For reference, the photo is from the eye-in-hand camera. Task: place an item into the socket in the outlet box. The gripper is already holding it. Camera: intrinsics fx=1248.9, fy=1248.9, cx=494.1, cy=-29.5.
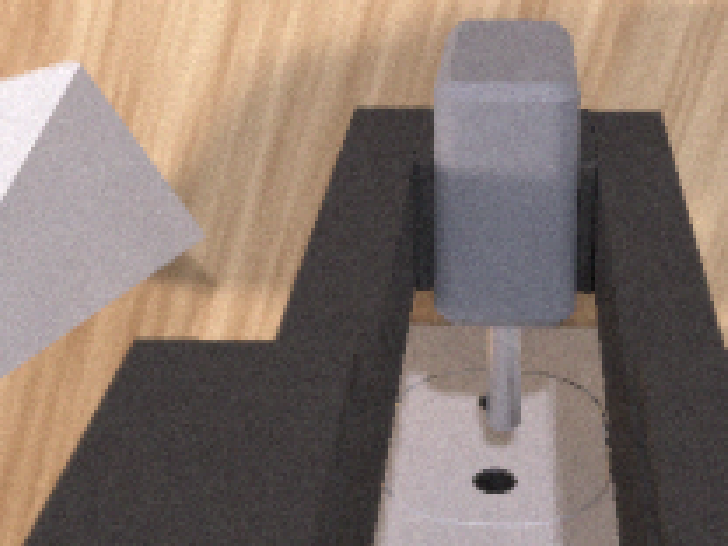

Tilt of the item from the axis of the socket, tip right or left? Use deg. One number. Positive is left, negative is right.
0
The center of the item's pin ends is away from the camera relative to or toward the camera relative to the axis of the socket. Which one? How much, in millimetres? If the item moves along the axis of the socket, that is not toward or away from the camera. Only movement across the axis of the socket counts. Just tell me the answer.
away, 3.5 mm
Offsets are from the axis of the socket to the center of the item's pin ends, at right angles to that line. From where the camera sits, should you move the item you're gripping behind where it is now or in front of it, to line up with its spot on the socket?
In front
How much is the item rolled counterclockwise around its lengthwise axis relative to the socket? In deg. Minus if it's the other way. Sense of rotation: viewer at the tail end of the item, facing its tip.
0
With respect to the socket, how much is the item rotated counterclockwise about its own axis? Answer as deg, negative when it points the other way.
0
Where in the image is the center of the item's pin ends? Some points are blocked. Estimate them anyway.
(505, 385)
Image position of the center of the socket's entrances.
(496, 439)
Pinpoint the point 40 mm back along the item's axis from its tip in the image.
(507, 105)
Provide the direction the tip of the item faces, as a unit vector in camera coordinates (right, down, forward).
[-0.01, 0.98, 0.20]
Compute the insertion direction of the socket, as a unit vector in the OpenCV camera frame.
[-0.01, 0.98, 0.19]
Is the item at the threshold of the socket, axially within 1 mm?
no
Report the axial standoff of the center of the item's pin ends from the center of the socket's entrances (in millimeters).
5.9 mm
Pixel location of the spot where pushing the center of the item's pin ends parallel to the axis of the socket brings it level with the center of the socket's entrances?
(505, 425)
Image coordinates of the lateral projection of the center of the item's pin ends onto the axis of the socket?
(497, 399)
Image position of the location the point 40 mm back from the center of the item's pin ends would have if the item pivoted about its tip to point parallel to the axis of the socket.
(508, 104)
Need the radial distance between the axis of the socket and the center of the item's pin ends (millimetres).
3.7 mm
